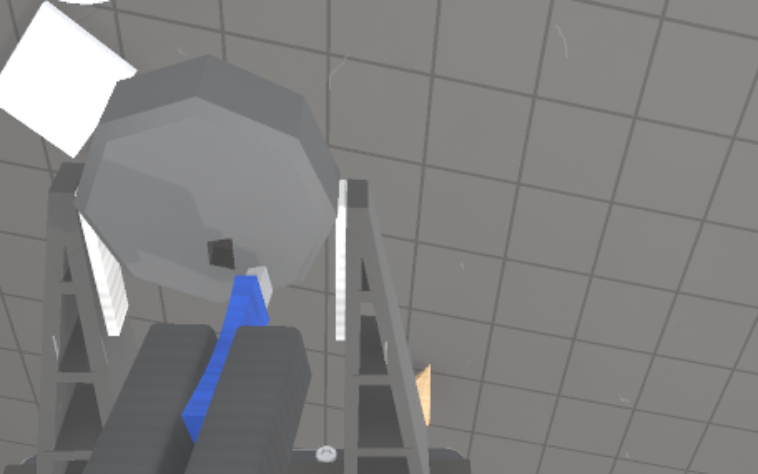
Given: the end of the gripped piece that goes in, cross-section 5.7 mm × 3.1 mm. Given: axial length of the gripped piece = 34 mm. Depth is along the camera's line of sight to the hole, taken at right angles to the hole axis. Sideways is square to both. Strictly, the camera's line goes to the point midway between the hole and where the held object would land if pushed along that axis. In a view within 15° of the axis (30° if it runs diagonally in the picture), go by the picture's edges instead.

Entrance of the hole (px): [220, 253]
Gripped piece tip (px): [260, 277]
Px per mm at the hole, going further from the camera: 4.7
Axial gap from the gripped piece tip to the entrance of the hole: 1.8 mm
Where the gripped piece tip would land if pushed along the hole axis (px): [261, 270]
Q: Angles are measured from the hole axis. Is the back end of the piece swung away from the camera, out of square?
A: Yes
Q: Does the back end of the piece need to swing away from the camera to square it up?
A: No
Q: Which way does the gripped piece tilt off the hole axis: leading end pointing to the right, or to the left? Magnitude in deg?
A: Right, 7°
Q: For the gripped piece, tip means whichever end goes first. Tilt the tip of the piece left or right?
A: Left
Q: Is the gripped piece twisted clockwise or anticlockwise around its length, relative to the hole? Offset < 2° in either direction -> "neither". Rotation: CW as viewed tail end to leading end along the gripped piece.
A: Anticlockwise
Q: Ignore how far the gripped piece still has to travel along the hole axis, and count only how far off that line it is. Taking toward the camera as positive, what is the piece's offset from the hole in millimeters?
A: -2.1 mm
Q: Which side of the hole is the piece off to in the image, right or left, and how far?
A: Right, 6.8 mm
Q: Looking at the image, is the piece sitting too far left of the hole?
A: No
